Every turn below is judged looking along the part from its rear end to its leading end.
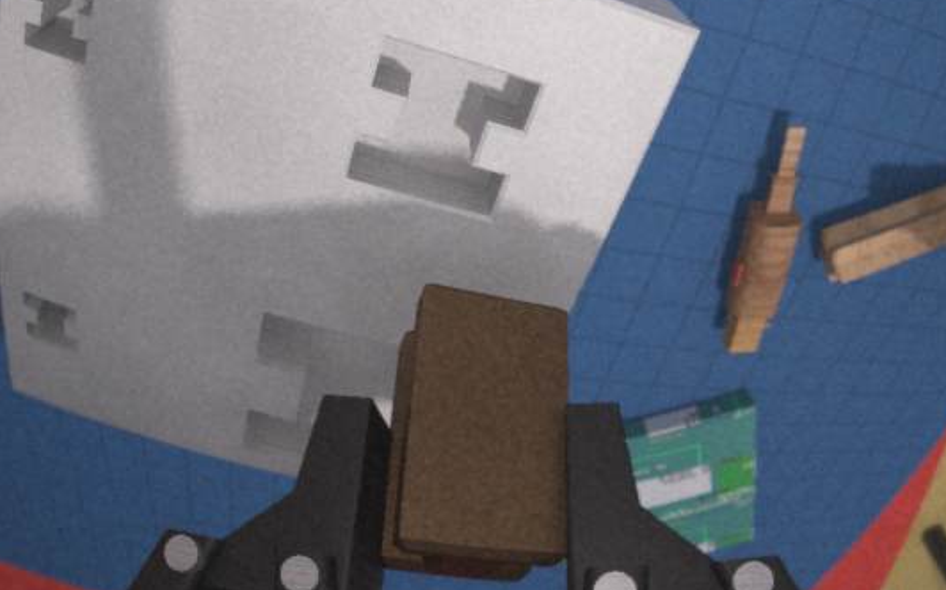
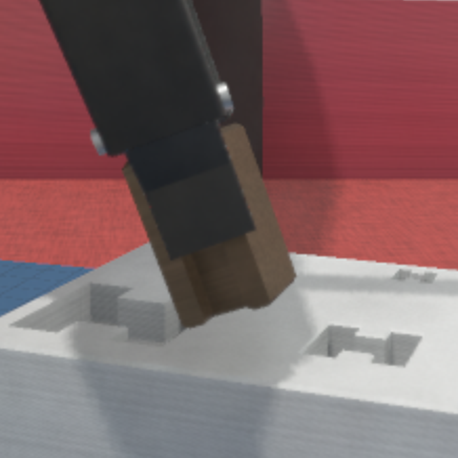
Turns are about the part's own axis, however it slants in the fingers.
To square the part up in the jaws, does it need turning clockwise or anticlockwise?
anticlockwise
